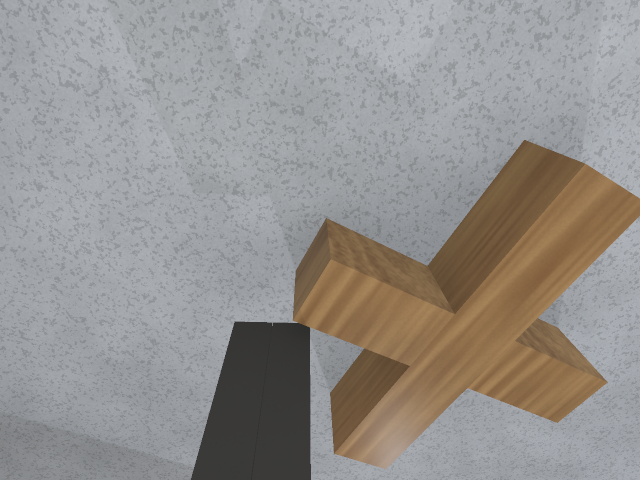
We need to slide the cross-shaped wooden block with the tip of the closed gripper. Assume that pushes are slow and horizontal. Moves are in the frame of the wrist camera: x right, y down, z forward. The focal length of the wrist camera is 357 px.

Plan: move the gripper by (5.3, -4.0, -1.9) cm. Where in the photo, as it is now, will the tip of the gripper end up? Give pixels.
(426, 229)

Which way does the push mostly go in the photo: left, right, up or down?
right

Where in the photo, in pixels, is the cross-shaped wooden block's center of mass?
(446, 324)

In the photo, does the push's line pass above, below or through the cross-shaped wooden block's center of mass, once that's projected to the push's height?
Above it

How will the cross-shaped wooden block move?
It slides, and turns clockwise by about 45° (seen from above).

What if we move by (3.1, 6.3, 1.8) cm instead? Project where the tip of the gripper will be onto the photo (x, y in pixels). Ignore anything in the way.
(349, 467)

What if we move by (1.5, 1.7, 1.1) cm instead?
(311, 369)

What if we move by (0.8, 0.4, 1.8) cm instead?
(296, 331)

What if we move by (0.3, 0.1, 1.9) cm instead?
(286, 325)

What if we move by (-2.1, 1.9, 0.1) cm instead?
(218, 383)

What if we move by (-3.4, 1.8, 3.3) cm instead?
(209, 354)
